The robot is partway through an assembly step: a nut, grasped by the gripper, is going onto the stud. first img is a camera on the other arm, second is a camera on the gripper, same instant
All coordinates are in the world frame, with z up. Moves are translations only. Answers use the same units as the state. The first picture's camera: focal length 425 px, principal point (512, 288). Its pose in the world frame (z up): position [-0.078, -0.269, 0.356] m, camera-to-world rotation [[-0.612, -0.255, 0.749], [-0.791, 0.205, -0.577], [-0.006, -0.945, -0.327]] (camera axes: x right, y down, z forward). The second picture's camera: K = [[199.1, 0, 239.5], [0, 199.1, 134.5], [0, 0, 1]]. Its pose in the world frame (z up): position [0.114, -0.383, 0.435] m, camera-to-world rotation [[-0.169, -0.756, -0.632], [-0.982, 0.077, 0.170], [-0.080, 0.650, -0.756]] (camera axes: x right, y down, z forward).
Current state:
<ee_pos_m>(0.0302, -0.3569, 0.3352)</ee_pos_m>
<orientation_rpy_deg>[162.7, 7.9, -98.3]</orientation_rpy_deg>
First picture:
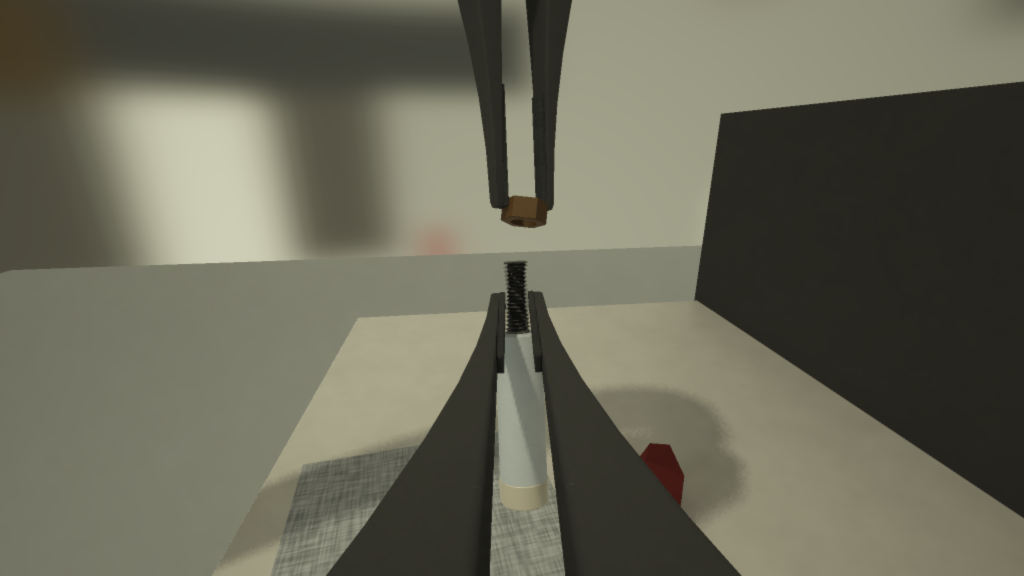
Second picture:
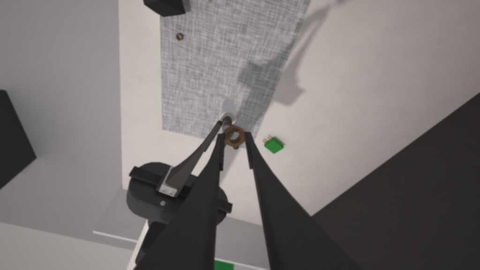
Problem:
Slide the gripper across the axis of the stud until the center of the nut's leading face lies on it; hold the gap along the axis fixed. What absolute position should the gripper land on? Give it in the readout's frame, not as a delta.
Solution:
(0.0293, -0.3524, 0.3363)
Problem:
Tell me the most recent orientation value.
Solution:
[162.7, 7.9, -98.3]
